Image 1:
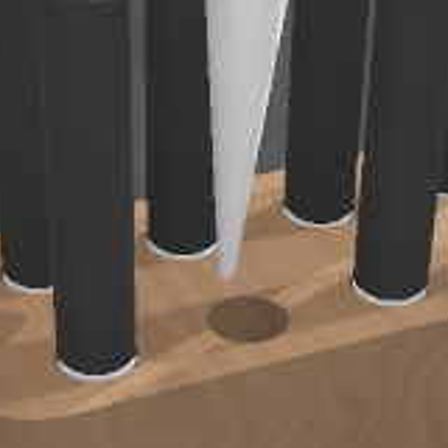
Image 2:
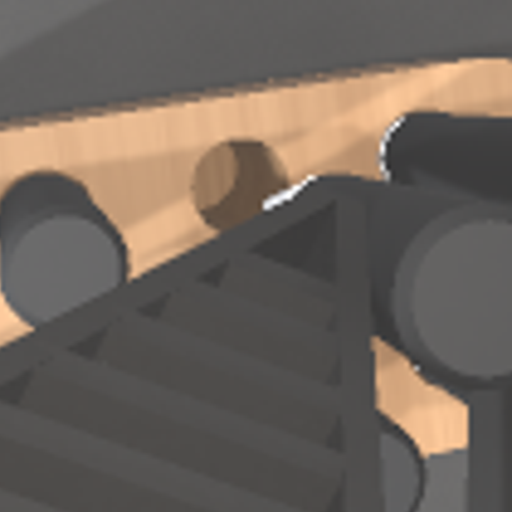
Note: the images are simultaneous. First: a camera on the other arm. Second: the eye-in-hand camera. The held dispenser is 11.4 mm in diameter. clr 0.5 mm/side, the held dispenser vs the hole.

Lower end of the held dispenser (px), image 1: (226, 274)
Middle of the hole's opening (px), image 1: (247, 319)
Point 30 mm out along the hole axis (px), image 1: (253, 137)
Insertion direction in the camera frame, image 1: [-0.02, 0.77, 0.64]
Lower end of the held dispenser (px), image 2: (272, 206)
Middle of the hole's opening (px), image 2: (240, 187)
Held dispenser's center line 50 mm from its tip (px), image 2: (341, 236)
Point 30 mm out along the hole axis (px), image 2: (281, 203)
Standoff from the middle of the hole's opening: 7.0 mm
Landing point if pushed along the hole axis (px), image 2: (263, 202)
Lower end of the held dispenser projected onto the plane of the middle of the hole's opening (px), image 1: (225, 314)

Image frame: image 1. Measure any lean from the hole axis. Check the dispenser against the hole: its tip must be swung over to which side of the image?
Right

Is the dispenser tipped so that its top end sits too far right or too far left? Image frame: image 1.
right

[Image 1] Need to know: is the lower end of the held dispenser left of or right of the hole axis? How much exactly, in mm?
Left, 3.4 mm

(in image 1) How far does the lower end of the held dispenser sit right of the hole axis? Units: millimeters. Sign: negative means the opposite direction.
-3.4

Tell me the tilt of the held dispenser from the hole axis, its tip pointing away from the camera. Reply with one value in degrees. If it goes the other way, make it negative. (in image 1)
0

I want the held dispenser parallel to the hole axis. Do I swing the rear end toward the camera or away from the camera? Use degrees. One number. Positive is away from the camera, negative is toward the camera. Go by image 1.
0

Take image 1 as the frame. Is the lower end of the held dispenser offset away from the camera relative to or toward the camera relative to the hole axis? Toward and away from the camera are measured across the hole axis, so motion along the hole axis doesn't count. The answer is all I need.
Away

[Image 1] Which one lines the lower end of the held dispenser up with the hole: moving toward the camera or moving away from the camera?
Toward

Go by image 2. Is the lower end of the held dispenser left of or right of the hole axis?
Right
